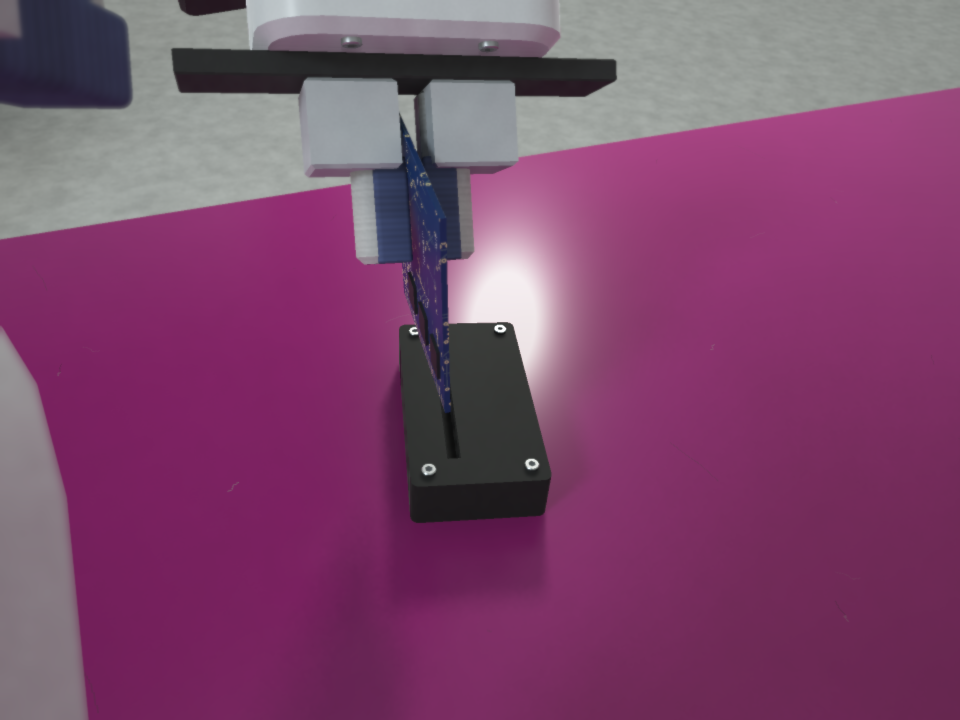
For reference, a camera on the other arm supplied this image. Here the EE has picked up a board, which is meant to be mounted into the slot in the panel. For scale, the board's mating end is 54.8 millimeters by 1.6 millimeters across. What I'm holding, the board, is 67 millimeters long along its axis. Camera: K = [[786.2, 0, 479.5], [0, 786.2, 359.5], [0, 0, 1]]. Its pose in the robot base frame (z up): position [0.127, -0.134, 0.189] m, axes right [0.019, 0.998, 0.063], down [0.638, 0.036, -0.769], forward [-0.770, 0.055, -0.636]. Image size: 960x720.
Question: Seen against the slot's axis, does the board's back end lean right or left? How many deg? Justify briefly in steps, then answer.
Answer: Bottom at x=425, y=348
50 mm back along its center line: x=418, y=211
If it were straight, that would be at x=429, y=202
The difference has a component of 9.9 px left
At about 3.79 px/mm, that's 9.9 / 3.79 = 2.6 mm
Its back end leans asin(2.6 / 50) = 3° that way, so its bottom points right
Answer: 3 degrees left
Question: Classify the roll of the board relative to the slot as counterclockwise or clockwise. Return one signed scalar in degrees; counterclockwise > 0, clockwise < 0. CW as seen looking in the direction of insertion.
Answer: 9
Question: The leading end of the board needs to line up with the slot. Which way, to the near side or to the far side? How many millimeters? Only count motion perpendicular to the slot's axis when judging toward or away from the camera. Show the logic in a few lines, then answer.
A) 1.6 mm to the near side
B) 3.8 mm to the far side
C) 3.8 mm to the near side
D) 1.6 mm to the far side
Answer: Bottom at x=425, y=348, slot at x=445, y=394
Gap along the axis ≈ 20.3 mm
Pushed straight in, it lands at x=424, y=396
Its miss has a component of 3.4 px to the near side
Scale that way ≈ 2.07 px/mm
Offset = 3.4 / 2.07 = 1.6 mm
Answer: D
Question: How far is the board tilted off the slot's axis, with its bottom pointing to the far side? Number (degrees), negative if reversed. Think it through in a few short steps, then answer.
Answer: If it were straight, the board would be seen about 51° from end-on
It's seen about 46° from end-on
Its back end leans 51 - 46 = 5° to the near side, so its bottom points to the far side
Answer: 5
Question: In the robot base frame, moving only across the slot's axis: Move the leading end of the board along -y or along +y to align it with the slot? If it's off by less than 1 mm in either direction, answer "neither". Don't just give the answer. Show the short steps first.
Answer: Move right ≈ 6.8 mm, along [0.00, 1.00, 0.00]
Move to the far side ≈ 1.7 mm, along [-1.00, 0.00, 0.00]
y: 6.8 × 1.0 + 1.7 × 0.0 = 6.8 mm
Answer: +y
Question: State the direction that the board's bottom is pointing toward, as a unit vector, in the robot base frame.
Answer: [-0.10, 0.05, -0.99]
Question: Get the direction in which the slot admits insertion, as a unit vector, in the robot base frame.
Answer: [0.00, 0.00, -1.00]
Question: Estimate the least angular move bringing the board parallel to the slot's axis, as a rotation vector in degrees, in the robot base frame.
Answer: [-3, -5, 0]
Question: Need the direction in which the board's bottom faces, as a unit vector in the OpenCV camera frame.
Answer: [-0.01, 0.71, 0.71]
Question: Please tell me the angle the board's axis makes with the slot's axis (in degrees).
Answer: 6
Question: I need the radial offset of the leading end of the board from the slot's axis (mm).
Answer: 7.0
